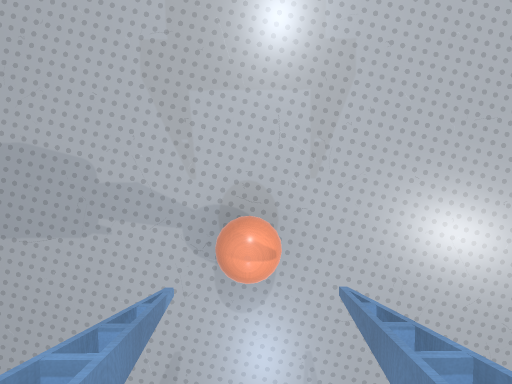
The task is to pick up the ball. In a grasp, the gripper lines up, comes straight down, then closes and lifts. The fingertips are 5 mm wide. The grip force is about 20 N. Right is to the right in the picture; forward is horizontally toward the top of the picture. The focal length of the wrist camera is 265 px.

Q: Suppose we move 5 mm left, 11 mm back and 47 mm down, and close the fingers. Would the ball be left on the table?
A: Yes
